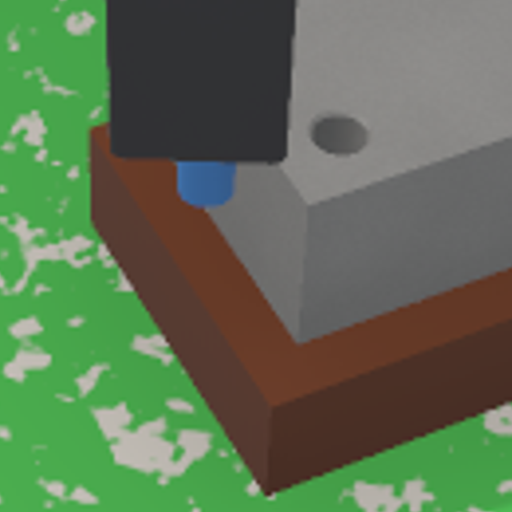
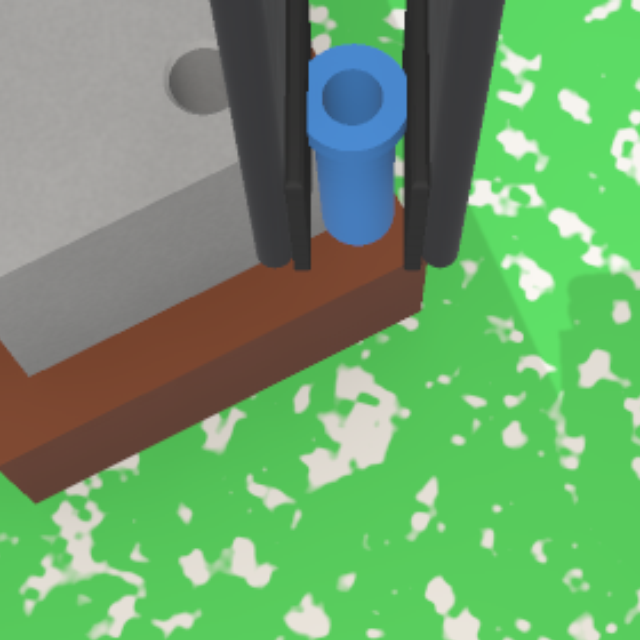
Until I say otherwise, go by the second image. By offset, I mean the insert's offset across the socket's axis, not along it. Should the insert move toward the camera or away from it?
away

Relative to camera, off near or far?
Near

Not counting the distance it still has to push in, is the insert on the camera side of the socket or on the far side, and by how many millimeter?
On the camera side, 18.6 mm.

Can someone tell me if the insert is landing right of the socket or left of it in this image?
It's landing right of it.

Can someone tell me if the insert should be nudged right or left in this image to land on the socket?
It should be nudged left.
